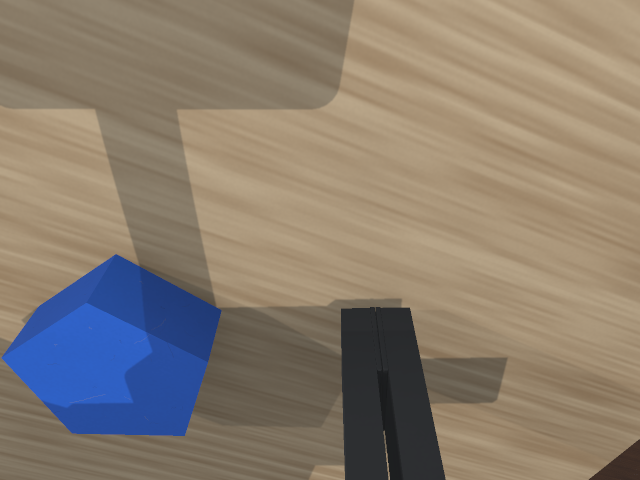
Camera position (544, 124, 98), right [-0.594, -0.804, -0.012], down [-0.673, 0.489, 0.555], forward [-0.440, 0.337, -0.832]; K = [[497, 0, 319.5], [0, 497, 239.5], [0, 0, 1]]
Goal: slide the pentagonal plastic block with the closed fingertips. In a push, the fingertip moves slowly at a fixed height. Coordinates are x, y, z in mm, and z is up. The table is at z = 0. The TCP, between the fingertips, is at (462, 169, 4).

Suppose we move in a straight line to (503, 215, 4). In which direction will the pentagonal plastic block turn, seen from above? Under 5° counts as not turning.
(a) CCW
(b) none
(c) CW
a
